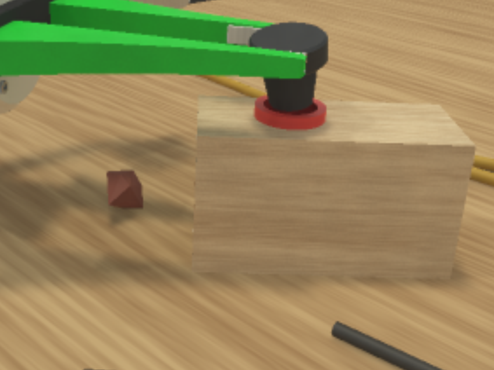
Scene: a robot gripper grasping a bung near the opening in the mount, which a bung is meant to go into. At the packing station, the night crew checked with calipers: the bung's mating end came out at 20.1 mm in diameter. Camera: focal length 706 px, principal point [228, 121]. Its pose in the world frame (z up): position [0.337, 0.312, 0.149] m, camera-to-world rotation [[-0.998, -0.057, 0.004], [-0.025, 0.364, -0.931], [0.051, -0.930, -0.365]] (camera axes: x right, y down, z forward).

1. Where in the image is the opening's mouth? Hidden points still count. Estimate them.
[290, 105]

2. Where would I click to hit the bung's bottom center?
[291, 100]

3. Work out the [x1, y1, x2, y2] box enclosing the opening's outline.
[263, 95, 318, 114]

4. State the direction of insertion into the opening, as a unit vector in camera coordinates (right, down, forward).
[-0.05, 0.93, 0.37]

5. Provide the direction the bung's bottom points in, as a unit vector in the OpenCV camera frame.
[0.09, 0.86, 0.50]

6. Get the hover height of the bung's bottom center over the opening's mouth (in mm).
1.8

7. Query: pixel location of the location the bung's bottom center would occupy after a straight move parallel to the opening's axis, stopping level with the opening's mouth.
[290, 105]

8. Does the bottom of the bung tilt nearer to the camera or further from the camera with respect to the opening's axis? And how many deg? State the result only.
10 deg further

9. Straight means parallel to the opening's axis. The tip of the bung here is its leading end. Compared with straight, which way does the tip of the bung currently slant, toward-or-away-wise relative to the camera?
Away from the camera

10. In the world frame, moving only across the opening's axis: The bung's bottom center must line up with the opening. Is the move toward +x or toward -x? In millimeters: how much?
0.0 mm

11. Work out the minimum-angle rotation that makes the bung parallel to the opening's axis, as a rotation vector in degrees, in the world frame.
[9, -8, 0]

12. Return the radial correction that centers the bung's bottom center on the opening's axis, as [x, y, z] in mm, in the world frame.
[0.0, 0.1, 0.0]
